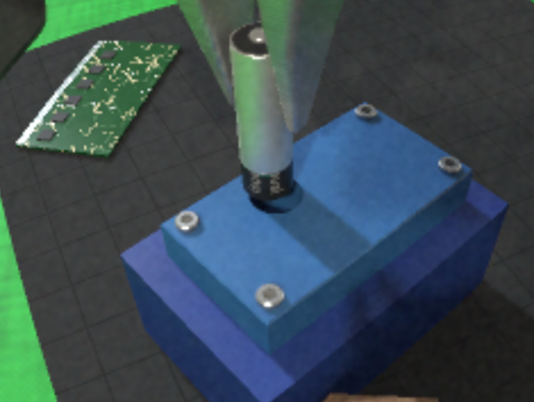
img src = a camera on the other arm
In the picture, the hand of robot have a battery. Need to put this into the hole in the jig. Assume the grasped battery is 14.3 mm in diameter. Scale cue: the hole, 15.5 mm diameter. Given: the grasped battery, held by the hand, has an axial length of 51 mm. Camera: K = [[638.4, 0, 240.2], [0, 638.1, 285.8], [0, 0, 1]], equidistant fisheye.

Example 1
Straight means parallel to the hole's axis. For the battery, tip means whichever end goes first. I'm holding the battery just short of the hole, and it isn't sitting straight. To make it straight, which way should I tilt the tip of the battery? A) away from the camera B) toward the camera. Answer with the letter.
B
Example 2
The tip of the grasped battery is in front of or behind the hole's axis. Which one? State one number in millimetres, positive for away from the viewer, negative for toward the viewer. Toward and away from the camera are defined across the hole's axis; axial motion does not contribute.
3.3
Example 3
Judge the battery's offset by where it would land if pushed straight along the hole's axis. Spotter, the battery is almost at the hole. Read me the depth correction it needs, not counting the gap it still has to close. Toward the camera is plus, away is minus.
+3.3 mm
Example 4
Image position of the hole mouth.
(276, 194)
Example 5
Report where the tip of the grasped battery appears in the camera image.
(267, 182)
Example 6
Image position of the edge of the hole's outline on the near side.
(277, 213)
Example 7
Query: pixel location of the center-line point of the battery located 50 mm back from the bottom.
(260, 37)
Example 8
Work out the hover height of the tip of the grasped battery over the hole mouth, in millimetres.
1.6 mm
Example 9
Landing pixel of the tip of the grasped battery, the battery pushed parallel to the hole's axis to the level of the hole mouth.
(267, 186)
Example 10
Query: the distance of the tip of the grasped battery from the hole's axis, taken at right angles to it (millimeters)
4.0 mm
